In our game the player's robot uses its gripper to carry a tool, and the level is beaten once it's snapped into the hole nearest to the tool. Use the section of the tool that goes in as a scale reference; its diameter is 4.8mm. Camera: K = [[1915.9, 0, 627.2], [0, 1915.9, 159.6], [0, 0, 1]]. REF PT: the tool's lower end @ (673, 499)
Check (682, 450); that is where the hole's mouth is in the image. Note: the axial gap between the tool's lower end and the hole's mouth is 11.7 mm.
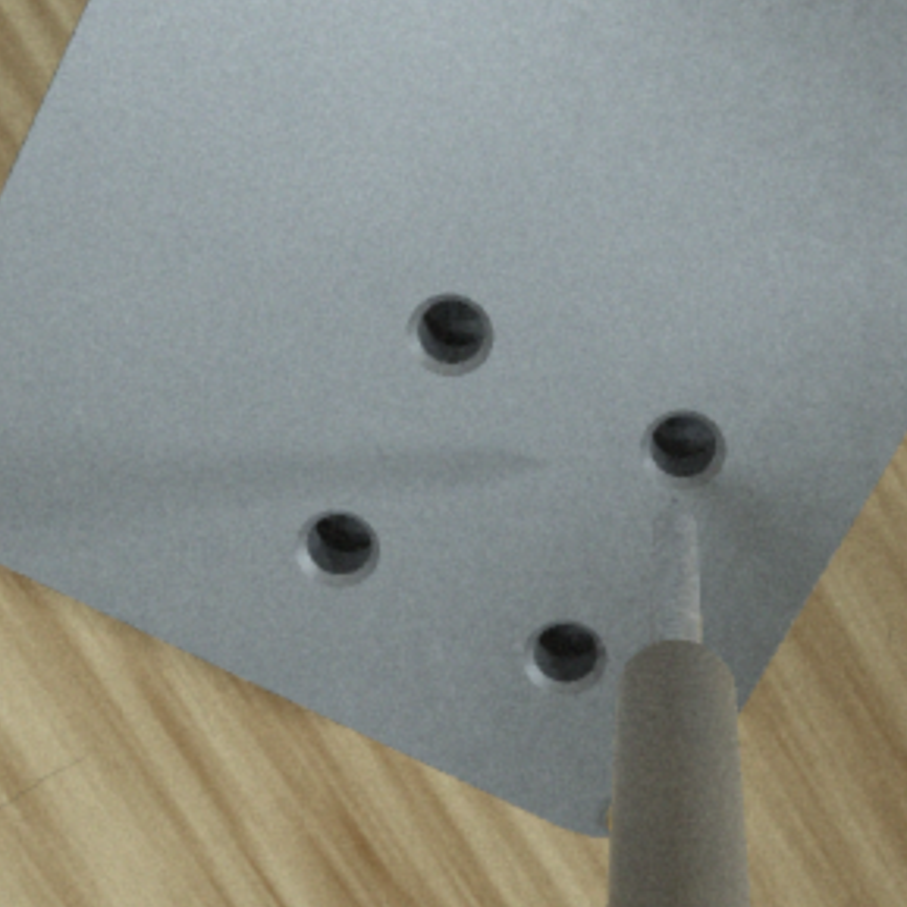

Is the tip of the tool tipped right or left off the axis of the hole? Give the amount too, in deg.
0.0°

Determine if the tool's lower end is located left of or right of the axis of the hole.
Left

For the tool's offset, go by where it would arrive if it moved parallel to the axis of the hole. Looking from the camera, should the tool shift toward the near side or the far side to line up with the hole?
Near side

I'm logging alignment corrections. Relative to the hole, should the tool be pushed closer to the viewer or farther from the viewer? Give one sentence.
It should be pushed closer to the viewer.
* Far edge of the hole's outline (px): (683, 481)
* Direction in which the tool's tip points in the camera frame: [0.02, -0.25, 0.97]
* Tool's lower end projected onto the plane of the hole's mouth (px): (673, 456)
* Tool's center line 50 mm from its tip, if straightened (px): (676, 754)
